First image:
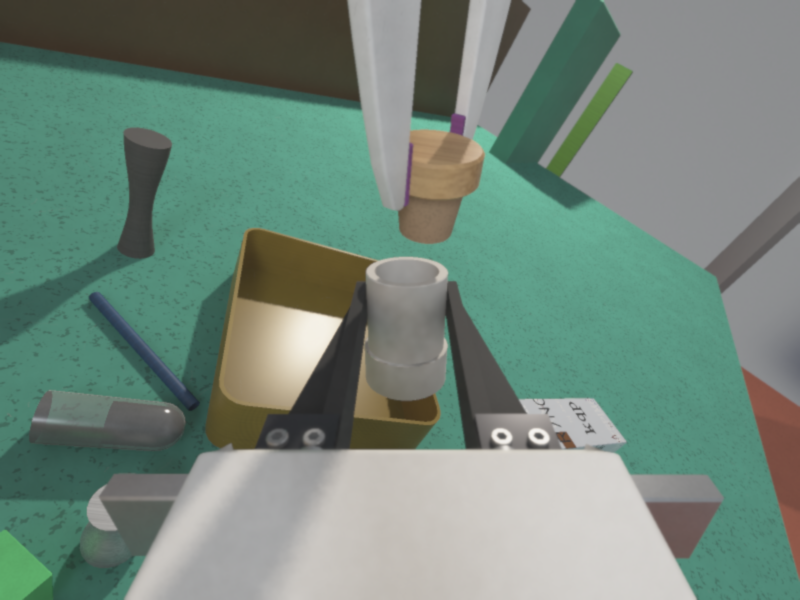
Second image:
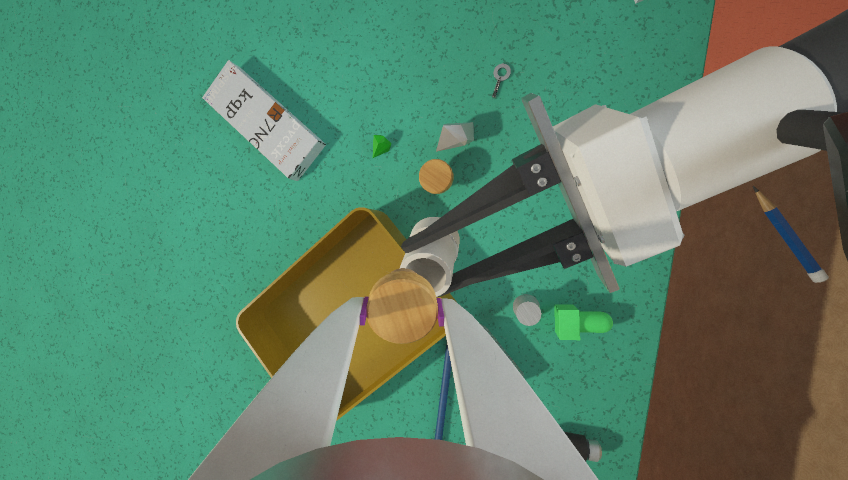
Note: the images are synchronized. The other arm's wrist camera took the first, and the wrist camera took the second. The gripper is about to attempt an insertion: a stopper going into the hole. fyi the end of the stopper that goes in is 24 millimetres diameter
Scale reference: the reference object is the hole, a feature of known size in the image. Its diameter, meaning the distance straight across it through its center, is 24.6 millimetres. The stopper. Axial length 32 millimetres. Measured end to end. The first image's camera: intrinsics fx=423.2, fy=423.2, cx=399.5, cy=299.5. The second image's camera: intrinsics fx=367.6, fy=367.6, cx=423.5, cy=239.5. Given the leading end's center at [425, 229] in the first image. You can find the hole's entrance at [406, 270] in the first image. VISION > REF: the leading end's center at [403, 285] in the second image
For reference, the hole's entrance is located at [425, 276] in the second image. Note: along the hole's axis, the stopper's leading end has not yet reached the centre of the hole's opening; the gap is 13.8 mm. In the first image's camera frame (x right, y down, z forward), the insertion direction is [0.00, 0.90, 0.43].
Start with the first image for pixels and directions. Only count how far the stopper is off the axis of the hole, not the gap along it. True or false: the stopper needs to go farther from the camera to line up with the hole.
False
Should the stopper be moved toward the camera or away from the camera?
toward the camera
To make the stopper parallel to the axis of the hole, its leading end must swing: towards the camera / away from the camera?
Towards
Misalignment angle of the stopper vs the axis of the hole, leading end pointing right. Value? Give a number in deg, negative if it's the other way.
-4
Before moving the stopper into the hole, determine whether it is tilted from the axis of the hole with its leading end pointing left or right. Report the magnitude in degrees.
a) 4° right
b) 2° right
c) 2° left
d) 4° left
d
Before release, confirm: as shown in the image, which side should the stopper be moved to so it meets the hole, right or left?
Left
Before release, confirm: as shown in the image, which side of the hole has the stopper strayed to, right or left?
Right
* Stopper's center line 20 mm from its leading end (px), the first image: [431, 180]
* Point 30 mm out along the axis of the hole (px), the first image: [407, 190]
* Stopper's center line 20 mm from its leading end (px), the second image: [402, 301]
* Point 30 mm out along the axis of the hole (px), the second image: [416, 308]
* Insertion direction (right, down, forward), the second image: [0.15, -0.45, 0.88]
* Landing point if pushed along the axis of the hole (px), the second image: [407, 271]
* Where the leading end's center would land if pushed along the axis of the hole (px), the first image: [424, 263]
